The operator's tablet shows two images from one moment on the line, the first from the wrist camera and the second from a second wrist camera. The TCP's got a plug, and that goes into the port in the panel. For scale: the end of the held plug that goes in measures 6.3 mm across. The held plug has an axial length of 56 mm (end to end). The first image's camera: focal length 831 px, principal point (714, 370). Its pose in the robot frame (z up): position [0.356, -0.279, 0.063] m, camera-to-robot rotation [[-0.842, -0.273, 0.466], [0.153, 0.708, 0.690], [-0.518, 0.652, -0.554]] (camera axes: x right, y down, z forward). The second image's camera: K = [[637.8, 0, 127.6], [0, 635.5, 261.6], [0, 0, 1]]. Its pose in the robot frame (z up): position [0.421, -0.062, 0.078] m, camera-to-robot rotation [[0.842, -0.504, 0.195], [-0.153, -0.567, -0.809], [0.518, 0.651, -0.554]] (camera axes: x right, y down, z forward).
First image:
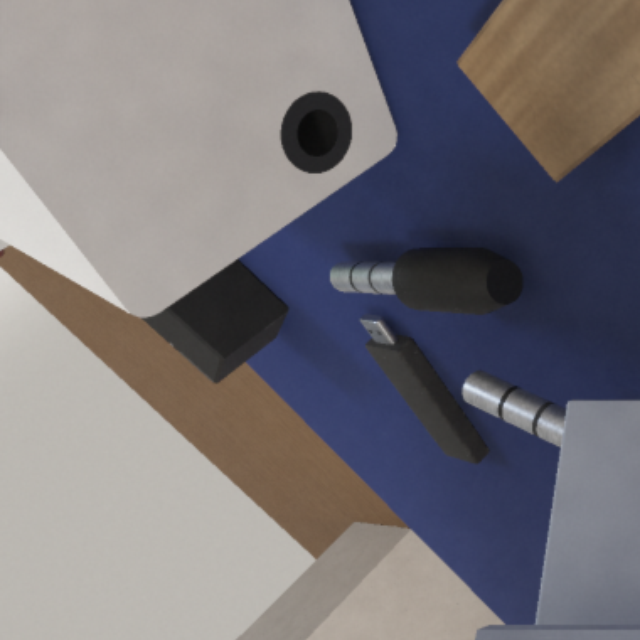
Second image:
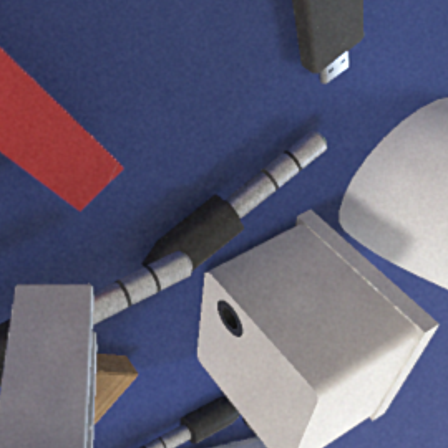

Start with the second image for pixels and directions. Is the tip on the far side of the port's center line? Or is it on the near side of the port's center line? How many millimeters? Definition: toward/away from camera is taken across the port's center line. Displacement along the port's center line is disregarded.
39.5 mm to the near side
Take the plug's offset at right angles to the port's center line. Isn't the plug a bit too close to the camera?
Yes
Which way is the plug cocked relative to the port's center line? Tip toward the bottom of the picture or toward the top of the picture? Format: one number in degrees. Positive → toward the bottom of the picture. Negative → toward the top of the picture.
0
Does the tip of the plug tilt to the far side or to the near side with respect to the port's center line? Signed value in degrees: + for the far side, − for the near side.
-1
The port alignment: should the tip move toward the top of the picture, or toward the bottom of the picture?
down
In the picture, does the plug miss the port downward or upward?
It misses upward in the picture.
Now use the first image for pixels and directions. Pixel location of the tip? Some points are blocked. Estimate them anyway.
(471, 384)
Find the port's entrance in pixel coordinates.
(317, 133)
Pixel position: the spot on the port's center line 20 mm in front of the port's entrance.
(413, 170)
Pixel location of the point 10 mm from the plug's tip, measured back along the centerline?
(514, 405)
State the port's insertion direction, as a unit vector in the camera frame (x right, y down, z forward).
[-0.85, -0.37, 0.37]
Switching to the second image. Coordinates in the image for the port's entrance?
(229, 318)
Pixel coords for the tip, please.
(186, 261)
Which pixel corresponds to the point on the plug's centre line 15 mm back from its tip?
(130, 289)
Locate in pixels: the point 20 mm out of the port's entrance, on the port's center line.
(172, 349)
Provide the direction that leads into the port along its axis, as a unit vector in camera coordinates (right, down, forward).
[0.85, -0.42, 0.31]
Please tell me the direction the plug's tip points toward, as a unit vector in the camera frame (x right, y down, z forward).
[0.86, -0.42, 0.28]
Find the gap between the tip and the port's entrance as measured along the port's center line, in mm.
19.7
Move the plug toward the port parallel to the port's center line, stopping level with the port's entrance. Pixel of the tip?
(255, 226)
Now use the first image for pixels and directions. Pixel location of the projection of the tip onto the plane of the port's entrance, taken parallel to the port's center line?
(393, 345)
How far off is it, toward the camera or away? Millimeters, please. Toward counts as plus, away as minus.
-34.0 mm
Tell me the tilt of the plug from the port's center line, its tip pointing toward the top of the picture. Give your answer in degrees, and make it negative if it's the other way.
-1
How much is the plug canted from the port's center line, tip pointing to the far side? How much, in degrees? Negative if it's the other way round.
0
